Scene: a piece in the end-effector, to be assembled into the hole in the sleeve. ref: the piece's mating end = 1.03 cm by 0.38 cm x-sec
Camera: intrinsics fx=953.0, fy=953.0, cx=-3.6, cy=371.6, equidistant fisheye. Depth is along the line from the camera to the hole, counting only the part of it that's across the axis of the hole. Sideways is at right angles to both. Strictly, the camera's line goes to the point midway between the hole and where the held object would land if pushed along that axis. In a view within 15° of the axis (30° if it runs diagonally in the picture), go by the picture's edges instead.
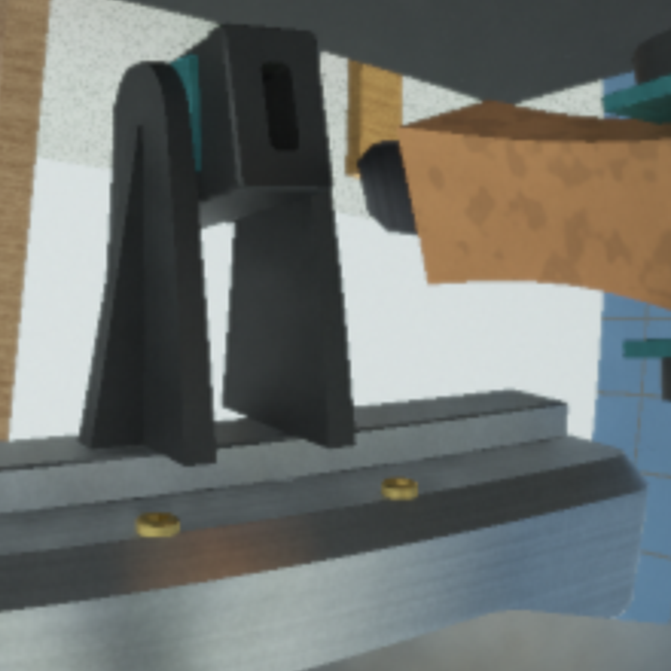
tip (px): (370, 185)
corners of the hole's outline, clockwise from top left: (260, 61), (290, 63), (300, 151), (270, 150)
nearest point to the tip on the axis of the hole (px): (294, 99)
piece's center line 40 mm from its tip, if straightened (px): (639, 110)
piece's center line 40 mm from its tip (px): (648, 204)
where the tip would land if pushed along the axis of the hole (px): (355, 189)
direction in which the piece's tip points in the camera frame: [-0.26, -0.19, 0.95]
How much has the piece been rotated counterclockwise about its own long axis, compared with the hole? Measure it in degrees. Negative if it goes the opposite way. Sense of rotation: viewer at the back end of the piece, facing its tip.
16
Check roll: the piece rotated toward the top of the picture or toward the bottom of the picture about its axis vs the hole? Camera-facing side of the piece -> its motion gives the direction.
down
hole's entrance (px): (280, 106)
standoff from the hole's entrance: 3.1 mm
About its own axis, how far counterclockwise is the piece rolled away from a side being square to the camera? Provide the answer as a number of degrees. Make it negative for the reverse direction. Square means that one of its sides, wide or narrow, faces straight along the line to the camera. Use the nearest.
17
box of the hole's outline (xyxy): [260, 61, 300, 151]
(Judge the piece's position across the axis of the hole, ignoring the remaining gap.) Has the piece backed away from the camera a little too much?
Yes
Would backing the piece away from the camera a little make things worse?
Yes
